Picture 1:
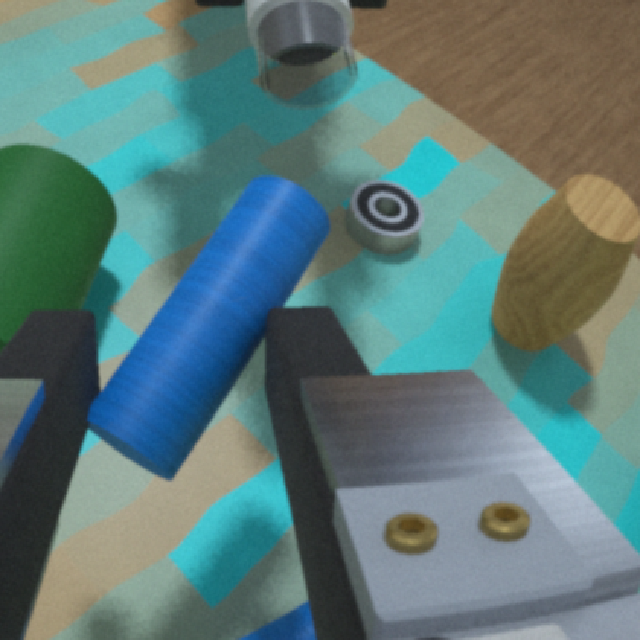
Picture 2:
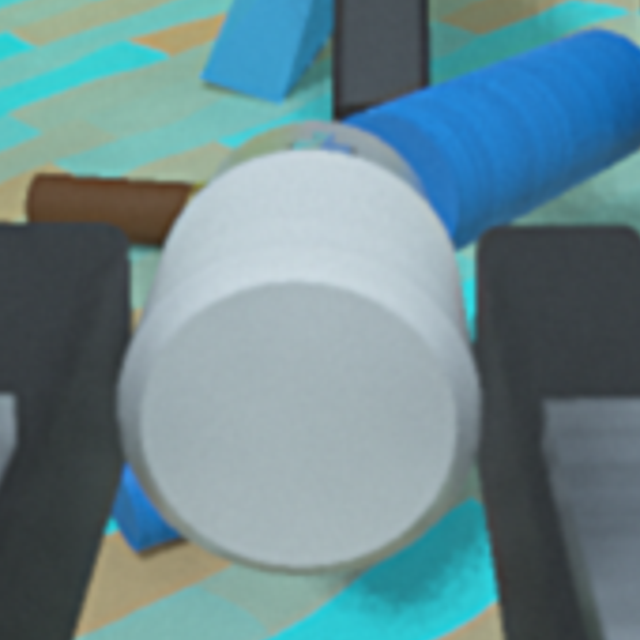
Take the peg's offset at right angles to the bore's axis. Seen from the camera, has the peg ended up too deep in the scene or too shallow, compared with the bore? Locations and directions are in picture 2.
Too deep

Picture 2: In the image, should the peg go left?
Yes

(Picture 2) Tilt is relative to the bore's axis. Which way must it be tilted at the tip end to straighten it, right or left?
right

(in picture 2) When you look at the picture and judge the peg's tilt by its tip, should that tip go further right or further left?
The tip should go further right.

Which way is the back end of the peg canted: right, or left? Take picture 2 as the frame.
It's canted right.
